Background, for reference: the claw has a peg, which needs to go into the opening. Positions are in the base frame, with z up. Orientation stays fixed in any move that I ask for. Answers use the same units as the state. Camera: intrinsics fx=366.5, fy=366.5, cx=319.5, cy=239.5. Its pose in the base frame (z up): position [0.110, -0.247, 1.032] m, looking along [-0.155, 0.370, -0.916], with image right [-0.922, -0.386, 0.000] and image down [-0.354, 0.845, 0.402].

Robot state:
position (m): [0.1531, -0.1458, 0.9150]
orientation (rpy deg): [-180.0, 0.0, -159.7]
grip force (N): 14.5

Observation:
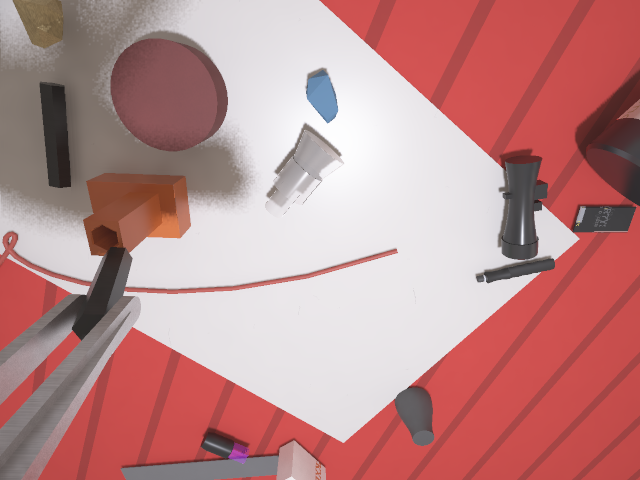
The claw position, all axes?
[0.1531, -0.1458, 0.9150]
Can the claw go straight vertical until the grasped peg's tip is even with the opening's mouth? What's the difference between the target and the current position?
[0.0000, 0.0000, -0.0022]
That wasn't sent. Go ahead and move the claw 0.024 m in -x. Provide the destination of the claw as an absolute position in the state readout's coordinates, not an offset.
[0.1291, -0.1458, 0.9150]
